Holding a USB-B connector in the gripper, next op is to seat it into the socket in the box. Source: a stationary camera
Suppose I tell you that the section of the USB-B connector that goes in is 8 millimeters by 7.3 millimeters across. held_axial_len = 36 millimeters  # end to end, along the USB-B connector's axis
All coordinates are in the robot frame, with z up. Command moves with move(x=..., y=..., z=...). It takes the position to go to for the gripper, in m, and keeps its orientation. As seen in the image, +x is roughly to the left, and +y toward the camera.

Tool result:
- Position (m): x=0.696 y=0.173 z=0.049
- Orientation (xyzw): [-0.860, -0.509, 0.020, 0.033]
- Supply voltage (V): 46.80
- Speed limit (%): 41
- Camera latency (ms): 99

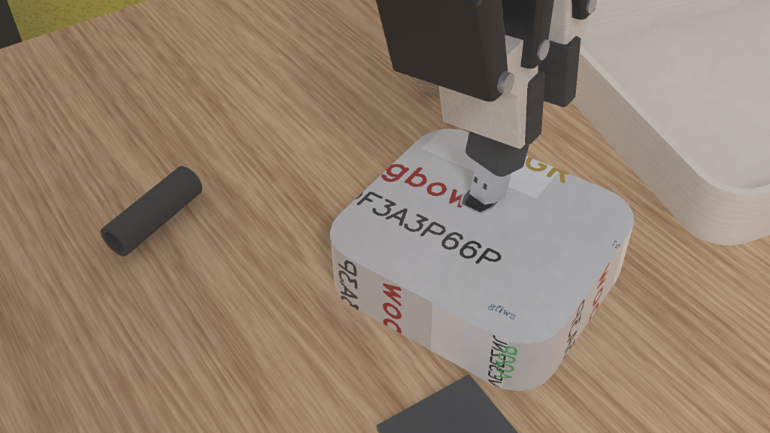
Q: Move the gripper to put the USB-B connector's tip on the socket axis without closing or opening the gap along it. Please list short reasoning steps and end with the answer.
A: Now at x=0.696 y=0.173 z=0.049
Move by x=0.002 y=0.002 z=0.000
x: 0.696 + 0.002 = 0.698
y: 0.173 + 0.002 = 0.175
z: 0.049 + 0.000 = 0.049
=> move(x=0.698, y=0.175, z=0.049)
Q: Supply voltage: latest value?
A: 46.80 V
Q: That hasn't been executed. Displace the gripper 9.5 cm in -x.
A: move(x=0.601, y=0.173, z=0.049)
